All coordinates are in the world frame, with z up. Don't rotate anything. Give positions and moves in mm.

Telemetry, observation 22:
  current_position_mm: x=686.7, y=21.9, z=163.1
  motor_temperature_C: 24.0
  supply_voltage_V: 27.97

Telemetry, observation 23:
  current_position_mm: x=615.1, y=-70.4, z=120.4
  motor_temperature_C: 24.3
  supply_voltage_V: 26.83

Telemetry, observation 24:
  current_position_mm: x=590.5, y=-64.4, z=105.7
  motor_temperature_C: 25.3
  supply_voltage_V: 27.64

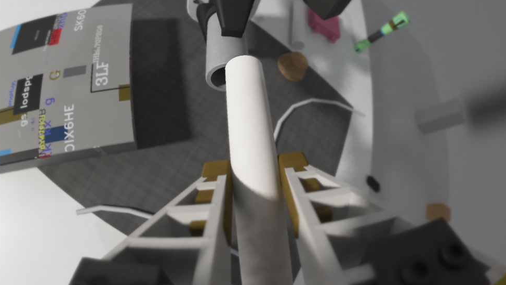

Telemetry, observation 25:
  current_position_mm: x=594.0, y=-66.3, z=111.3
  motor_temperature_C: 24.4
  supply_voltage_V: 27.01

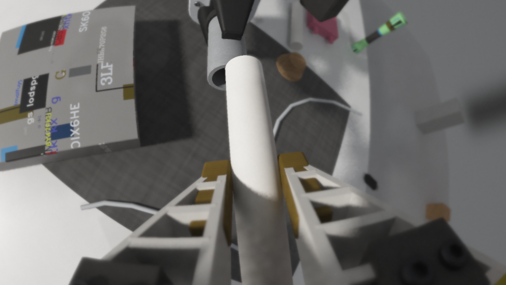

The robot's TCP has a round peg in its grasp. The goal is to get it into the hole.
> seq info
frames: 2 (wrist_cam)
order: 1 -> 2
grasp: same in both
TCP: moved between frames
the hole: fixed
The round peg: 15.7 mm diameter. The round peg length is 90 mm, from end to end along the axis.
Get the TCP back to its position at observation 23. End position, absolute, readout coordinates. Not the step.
x=615.1, y=-70.4, z=120.4

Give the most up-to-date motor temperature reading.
24.4 C
